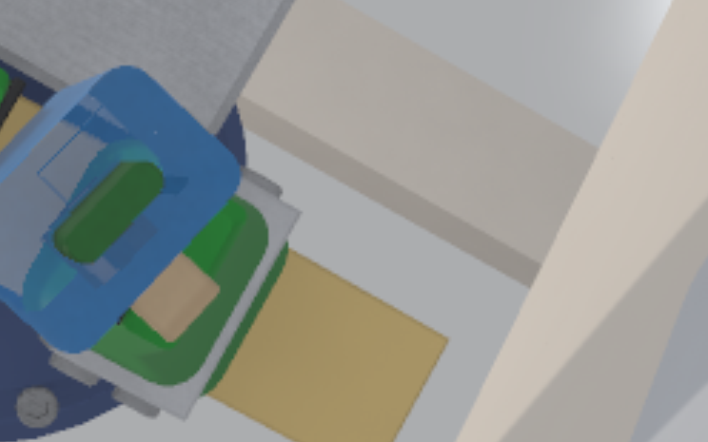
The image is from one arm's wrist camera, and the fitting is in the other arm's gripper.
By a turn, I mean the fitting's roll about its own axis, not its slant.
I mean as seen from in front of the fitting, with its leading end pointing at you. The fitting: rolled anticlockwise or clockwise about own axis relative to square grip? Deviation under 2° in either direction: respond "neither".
clockwise
